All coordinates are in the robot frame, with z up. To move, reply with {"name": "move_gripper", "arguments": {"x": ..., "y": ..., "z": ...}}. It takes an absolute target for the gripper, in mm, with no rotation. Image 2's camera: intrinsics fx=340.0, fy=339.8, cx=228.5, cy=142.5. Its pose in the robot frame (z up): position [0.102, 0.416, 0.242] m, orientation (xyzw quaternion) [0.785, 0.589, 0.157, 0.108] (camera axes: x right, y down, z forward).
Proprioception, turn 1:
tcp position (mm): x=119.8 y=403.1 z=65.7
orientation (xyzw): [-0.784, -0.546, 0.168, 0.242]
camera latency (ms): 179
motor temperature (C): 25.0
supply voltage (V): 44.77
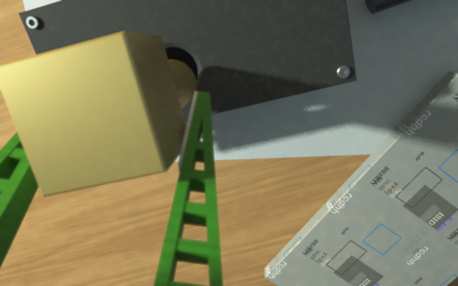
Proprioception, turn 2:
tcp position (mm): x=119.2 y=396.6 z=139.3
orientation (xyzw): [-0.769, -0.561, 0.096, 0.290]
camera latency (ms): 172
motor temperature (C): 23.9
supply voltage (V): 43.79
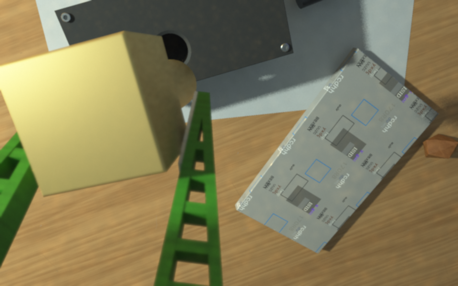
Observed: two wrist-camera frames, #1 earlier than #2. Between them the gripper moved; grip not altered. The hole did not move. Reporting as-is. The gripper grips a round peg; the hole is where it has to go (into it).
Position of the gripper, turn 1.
x=119.8 y=403.1 z=65.7

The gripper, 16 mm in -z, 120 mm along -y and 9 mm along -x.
{"name": "move_gripper", "arguments": {"x": 110.2, "y": 276.6, "z": 123.3}}
